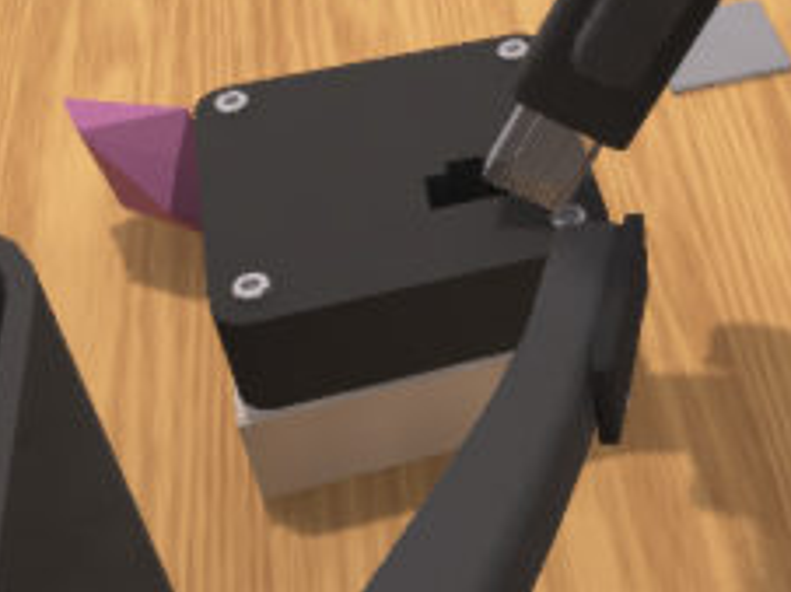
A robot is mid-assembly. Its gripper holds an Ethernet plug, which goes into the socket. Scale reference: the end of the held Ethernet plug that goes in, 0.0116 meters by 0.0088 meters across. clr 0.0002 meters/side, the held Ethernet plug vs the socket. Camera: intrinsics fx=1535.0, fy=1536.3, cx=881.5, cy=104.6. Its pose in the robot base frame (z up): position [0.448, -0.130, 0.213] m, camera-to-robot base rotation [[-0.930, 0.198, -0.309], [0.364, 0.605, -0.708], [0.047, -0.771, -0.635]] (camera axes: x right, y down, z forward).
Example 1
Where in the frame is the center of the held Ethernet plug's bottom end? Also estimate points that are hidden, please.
(524, 185)
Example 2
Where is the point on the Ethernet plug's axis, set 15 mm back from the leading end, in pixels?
(573, 103)
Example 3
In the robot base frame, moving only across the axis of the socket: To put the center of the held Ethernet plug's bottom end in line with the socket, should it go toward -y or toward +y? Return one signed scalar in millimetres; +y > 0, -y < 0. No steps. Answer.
-7.2
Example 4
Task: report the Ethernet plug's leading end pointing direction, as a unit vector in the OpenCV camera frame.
[-0.53, 0.75, 0.40]
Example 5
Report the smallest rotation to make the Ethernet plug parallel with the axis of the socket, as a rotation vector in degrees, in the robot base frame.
[1, 31, 0]
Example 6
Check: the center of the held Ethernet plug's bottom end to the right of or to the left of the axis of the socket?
Right
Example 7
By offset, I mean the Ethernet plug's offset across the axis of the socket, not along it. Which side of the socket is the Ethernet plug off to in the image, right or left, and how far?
Right, 7.1 mm
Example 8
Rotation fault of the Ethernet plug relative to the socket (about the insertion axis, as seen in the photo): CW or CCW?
CW
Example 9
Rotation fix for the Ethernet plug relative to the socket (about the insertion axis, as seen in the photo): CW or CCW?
CCW
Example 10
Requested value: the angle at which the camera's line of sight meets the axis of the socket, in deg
48°
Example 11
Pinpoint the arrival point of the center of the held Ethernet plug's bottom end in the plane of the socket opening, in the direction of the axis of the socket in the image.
(527, 207)
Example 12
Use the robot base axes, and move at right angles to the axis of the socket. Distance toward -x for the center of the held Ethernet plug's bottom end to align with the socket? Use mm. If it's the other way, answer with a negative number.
-6.5
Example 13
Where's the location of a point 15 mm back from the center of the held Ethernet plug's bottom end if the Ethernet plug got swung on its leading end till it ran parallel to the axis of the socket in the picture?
(512, 100)
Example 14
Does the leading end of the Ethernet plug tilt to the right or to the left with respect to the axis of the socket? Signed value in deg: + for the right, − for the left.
-31
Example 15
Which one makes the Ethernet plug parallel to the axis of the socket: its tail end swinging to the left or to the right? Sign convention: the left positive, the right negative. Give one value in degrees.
31
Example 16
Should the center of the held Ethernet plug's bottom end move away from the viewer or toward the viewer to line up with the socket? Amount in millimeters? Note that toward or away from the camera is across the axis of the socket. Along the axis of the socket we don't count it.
Away, 6.7 mm
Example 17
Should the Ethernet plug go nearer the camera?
No
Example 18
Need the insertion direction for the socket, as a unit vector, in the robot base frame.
[0.00, 0.00, -1.00]
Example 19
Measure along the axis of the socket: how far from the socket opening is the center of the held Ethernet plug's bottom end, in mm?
4.3 mm
